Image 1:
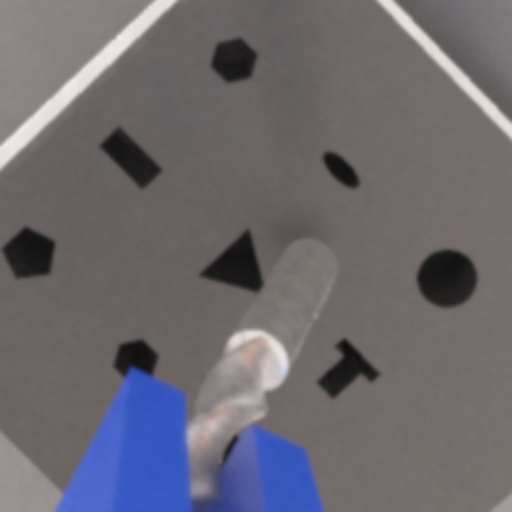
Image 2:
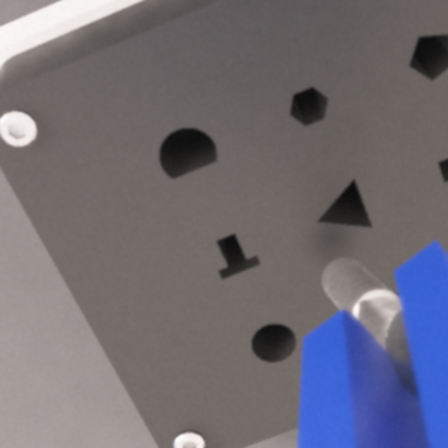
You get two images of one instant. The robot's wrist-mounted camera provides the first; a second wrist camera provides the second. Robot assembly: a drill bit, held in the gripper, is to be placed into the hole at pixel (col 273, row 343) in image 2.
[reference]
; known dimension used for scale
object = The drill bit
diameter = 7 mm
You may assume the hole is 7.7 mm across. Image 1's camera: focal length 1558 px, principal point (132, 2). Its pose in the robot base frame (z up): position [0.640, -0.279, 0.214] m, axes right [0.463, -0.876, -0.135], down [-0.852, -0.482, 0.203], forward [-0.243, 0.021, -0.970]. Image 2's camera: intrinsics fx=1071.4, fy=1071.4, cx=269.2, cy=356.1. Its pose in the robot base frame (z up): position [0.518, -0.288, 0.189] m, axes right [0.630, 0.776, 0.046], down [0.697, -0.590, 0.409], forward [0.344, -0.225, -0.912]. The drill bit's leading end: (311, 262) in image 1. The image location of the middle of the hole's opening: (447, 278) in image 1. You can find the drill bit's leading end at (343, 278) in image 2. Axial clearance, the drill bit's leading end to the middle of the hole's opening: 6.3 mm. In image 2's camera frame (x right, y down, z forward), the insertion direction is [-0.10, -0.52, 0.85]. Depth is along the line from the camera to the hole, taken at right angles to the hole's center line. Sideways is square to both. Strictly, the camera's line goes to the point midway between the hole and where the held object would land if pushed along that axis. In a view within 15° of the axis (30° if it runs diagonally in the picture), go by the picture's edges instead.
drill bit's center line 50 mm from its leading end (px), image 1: (201, 456)
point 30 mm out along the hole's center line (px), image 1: (493, 356)
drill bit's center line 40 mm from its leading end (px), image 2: (397, 334)
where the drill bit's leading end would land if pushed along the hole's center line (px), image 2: (337, 261)
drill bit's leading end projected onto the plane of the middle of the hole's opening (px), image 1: (307, 249)
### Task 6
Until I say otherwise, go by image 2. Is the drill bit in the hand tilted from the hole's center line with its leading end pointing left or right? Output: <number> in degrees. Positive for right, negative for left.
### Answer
-4.5
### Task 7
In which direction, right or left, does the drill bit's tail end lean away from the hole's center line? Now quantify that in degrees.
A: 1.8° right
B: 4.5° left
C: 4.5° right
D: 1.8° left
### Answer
C
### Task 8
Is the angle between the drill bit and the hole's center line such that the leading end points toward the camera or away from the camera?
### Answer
away
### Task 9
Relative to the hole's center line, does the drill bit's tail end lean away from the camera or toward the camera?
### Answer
toward
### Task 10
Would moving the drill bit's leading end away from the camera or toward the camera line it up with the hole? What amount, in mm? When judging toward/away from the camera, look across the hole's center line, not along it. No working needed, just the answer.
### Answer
away, 12.2 mm
